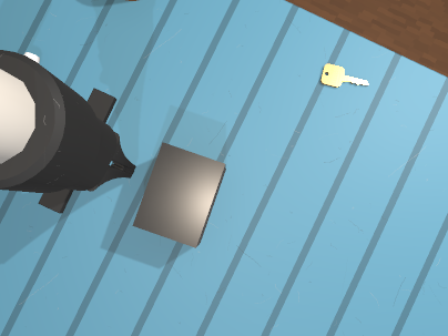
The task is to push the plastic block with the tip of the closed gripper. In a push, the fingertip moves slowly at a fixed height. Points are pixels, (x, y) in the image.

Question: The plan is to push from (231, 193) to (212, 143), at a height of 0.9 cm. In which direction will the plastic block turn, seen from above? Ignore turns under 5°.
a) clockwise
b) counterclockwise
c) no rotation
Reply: b
